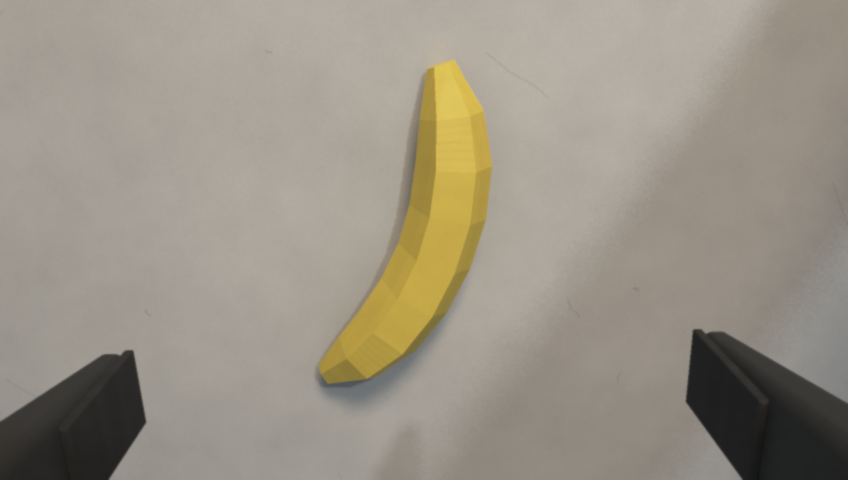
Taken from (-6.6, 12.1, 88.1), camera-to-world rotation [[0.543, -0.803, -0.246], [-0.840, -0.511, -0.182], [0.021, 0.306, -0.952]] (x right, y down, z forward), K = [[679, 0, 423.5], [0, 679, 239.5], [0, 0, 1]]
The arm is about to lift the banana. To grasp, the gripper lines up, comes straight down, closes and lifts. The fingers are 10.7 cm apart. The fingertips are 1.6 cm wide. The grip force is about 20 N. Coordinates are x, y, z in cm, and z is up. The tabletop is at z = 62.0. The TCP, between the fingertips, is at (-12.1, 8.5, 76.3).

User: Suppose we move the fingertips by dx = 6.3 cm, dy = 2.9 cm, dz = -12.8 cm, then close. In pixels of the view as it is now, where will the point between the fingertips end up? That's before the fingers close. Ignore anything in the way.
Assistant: (438, 14)

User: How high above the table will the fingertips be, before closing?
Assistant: 1.5 cm

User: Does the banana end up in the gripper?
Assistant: No
